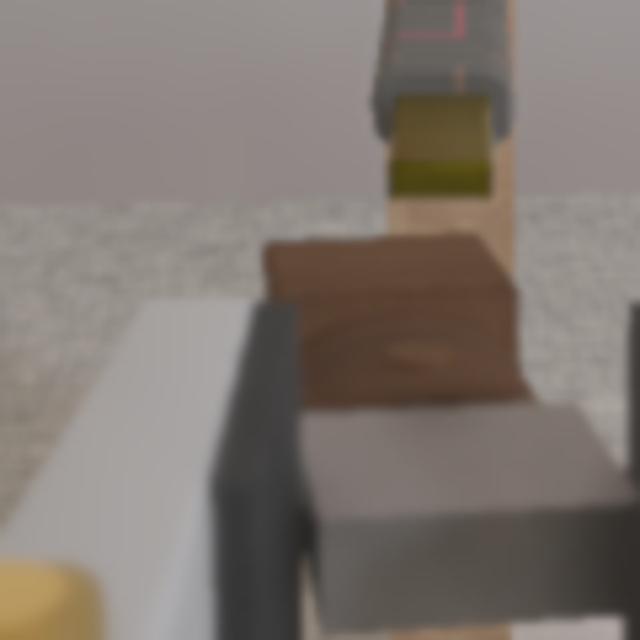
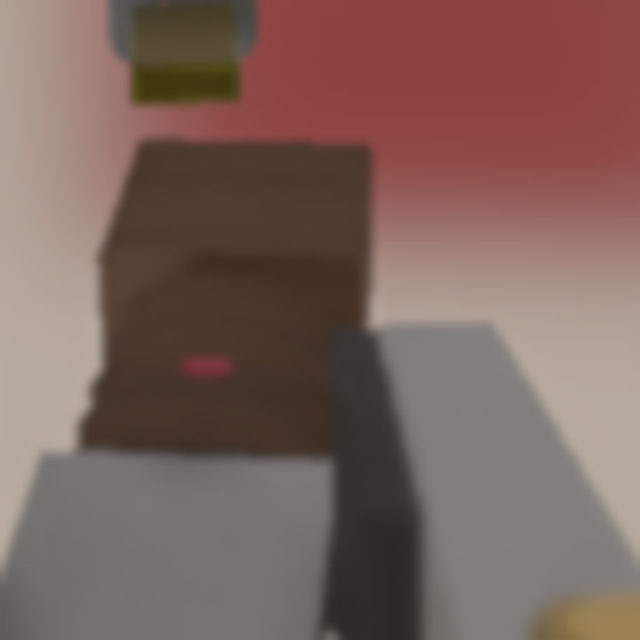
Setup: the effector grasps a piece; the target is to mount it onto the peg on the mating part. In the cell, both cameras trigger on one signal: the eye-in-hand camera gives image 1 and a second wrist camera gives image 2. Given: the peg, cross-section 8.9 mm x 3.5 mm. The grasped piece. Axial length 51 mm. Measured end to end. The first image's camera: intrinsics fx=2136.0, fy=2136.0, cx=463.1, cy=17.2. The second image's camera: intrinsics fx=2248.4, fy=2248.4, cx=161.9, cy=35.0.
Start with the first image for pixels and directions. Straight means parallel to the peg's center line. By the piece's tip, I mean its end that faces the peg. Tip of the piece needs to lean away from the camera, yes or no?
No
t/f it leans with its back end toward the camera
true
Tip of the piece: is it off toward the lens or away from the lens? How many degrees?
Away from the lens, 8°
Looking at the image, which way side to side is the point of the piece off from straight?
Left
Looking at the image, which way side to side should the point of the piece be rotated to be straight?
Right
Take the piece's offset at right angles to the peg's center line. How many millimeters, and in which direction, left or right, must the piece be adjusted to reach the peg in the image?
4.4 mm, right
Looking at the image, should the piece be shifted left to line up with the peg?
No
